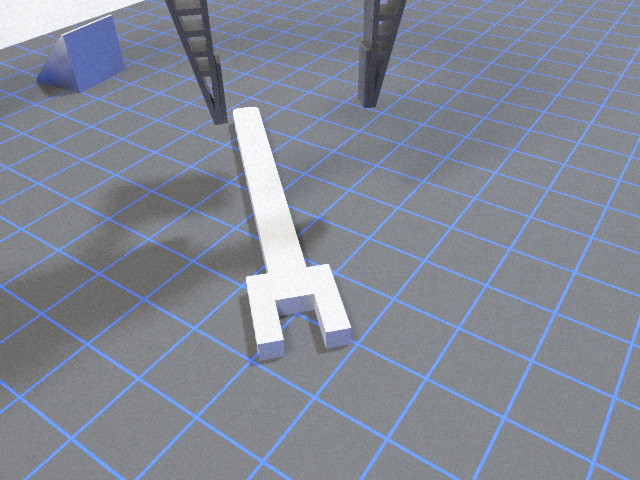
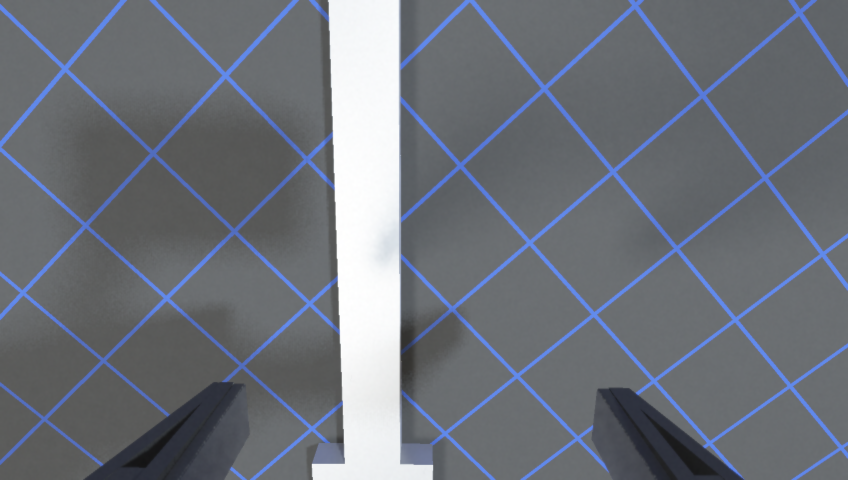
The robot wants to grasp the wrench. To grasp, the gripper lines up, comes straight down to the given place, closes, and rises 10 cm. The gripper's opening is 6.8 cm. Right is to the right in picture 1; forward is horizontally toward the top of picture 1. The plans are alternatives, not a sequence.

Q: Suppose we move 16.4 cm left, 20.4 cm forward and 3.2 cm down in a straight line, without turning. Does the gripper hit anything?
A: Yes.

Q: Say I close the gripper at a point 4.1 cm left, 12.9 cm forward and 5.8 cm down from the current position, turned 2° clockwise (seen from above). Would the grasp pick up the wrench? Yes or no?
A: No

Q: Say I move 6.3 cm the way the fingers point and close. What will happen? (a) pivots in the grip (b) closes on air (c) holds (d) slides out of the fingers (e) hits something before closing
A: c

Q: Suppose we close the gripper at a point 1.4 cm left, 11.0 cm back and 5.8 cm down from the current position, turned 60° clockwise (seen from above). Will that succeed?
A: No

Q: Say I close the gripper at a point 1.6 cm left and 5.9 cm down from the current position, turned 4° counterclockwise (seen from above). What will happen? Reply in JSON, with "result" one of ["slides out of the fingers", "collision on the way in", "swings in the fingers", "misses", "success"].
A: {"result": "success"}

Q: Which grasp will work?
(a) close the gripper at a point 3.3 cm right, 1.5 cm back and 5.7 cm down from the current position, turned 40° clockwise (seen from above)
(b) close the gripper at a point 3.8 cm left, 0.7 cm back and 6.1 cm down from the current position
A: (b)

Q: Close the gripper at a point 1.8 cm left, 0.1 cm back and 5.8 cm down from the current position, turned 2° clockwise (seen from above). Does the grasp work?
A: Yes.

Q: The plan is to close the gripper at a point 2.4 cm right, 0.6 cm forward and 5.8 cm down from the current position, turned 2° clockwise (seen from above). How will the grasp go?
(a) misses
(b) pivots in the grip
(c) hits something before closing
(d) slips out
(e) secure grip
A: c

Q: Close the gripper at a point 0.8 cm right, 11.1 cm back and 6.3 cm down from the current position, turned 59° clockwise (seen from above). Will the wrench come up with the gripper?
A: No

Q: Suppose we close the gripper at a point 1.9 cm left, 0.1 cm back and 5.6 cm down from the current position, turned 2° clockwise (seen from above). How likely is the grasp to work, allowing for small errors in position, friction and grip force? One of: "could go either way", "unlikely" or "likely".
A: could go either way
